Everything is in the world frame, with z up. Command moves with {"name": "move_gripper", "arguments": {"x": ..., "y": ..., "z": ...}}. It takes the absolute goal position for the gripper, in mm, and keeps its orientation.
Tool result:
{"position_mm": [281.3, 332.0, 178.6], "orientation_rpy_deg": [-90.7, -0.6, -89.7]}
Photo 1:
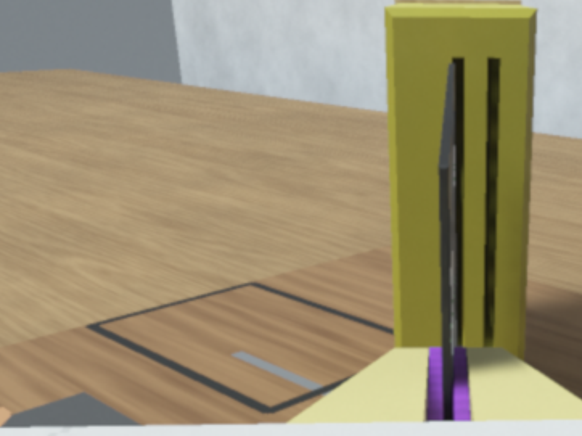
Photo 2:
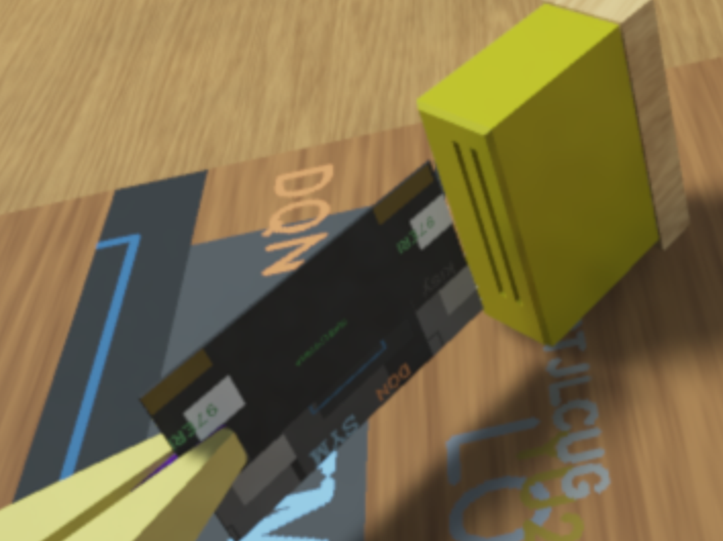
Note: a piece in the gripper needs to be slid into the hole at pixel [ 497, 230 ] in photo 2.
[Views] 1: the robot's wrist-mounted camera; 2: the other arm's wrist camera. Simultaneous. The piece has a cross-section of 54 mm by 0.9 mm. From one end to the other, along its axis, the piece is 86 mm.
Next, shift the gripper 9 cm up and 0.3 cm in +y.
{"name": "move_gripper", "arguments": {"x": 281.3, "y": 335.0, "z": 268.6}}
